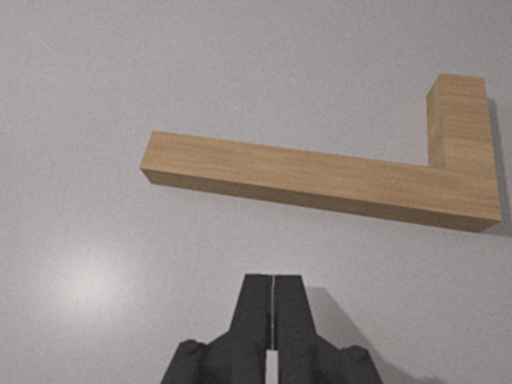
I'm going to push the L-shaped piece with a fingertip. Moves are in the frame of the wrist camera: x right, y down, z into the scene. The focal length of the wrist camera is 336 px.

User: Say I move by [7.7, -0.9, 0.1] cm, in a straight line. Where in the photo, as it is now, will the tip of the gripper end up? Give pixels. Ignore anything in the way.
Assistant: [467, 267]

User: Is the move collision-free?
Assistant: Yes

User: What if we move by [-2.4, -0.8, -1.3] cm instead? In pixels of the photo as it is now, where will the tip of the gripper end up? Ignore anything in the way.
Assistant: [206, 280]

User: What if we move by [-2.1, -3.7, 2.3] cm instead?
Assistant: [224, 196]
